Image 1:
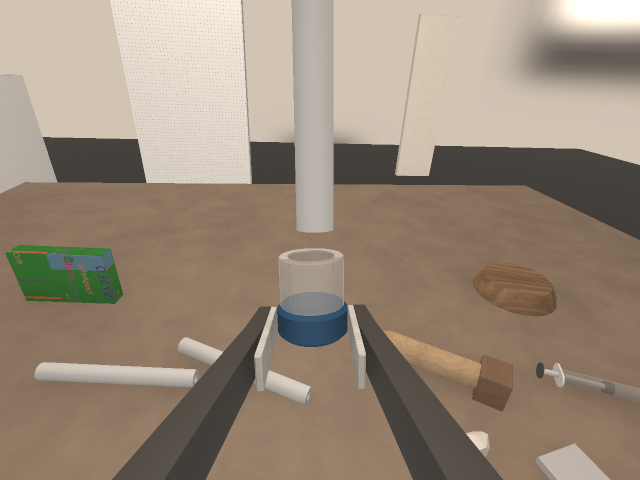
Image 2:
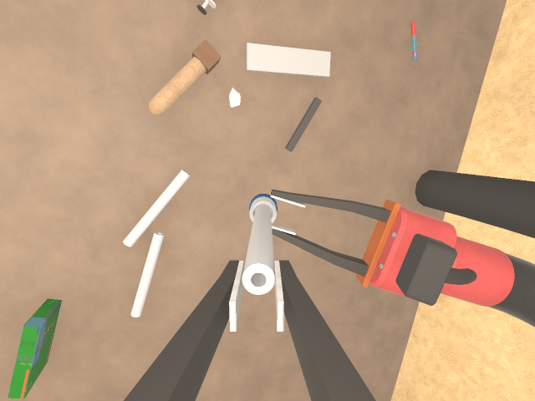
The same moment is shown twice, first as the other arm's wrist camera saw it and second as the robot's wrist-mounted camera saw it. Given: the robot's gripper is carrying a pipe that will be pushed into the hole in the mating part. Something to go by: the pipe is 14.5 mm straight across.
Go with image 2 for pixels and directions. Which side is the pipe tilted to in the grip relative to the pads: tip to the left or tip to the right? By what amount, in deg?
0°
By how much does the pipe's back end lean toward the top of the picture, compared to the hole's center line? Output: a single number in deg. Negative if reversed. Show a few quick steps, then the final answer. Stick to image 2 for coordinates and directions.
Tip at x=262, y=214
50 mm back along its center line: x=261, y=229
If it were straight, that would be at x=261, y=229
The difference has a component of 0.9 px toward the top of the picture
At about 1.33 px/mm, that's 0.9 / 1.33 = 0.7 mm
Its back end leans asin(0.7 / 50) = 1° that way, so its tip points toward the bottom of the picture
=> 1
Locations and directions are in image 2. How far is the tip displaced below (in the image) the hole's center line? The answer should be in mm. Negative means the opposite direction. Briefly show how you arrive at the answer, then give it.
Tip at x=262, y=214, hole at x=263, y=213
Gap along the axis ≈ 10.2 mm
Pushed straight in, it lands at x=263, y=211
Its miss has a component of 2.0 px toward the top of the picture
Scale that way ≈ 1.04 px/mm
Offset = 2.0 / 1.04 = 1.9 mm
=> -1.9
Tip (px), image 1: x=315, y=229
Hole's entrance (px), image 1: x=311, y=255
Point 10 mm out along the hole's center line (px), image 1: x=310, y=230
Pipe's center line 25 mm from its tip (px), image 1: x=314, y=163
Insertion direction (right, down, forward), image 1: [0.02, 0.98, 0.20]
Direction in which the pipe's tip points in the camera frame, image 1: [0.01, 0.98, 0.19]
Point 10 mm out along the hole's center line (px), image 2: x=262, y=216
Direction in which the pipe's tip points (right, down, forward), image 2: [0.00, -0.17, 0.99]
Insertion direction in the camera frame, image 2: [0.00, -0.18, 0.98]
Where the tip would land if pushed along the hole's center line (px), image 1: x=315, y=254
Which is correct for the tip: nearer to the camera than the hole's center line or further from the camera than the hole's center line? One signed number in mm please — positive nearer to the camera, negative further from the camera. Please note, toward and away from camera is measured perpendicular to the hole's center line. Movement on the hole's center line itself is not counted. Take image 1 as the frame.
-0.6
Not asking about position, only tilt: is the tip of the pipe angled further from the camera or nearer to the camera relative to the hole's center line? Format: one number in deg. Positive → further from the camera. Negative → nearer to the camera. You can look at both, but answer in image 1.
0
